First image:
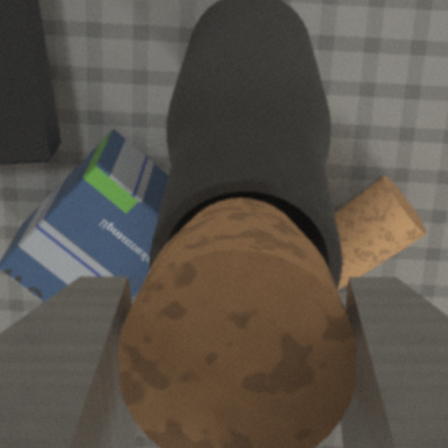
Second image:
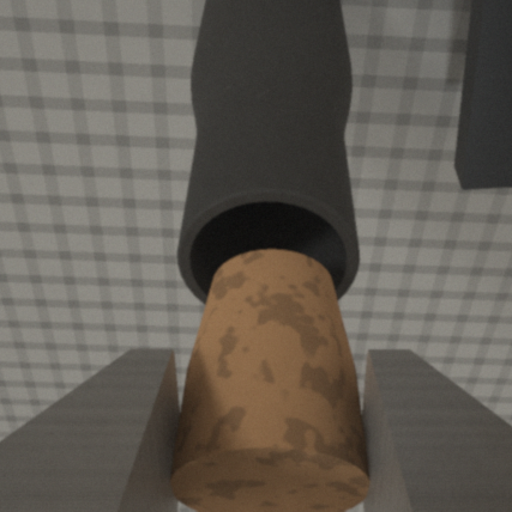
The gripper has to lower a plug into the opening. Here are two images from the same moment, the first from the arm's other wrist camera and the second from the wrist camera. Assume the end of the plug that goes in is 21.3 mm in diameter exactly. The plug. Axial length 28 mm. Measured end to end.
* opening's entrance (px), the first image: (245, 267)
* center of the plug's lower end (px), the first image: (241, 261)
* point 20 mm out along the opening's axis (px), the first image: (244, 360)
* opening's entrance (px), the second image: (268, 263)
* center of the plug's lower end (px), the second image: (272, 287)
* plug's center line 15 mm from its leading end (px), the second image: (271, 384)
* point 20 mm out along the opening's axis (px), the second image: (266, 378)
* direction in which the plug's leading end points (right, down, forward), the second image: [0.00, -0.75, 0.66]
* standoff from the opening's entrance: 2 mm
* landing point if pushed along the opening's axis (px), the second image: (272, 275)
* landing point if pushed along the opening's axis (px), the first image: (241, 252)

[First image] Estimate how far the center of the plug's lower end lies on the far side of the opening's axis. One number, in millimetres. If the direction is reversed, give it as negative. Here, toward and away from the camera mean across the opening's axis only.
-2

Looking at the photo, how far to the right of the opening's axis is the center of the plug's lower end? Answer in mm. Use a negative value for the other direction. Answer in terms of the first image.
-1

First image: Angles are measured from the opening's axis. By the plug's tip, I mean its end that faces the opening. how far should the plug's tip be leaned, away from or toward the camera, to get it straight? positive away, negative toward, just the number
-10°

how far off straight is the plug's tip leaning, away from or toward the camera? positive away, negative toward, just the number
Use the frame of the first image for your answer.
+10°

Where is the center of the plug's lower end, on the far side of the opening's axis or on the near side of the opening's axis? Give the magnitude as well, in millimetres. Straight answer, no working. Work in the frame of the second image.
2 mm to the far side

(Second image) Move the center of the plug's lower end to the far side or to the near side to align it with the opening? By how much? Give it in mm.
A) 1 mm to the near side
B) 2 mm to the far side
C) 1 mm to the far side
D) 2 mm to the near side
D
